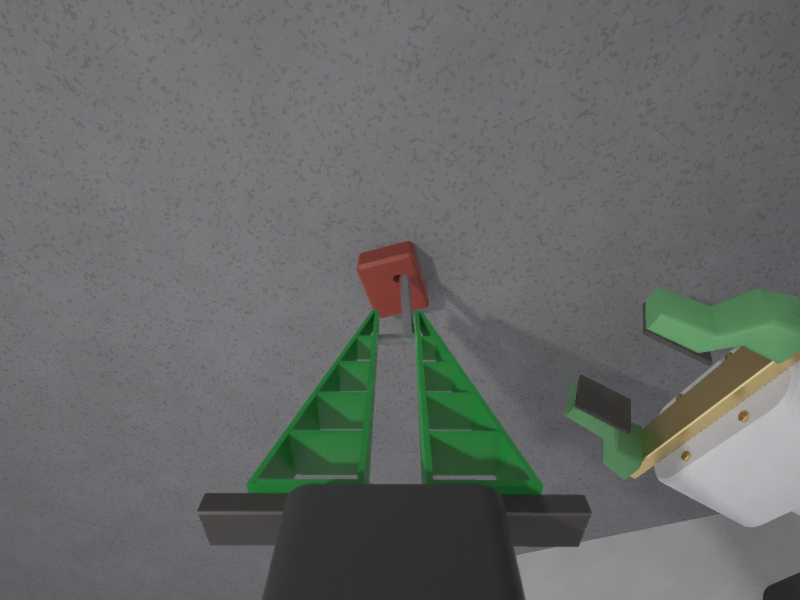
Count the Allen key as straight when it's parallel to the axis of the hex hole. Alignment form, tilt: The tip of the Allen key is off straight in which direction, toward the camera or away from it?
The tip is off straight by 10° toward the camera.
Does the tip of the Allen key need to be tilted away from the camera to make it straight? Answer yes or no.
yes
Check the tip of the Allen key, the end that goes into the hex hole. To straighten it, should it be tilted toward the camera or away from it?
Away from it
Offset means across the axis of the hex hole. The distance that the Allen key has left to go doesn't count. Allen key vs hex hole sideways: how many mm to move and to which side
3 mm, left
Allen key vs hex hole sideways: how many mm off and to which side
3 mm, right
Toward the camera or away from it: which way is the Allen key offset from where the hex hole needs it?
Toward
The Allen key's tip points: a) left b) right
a
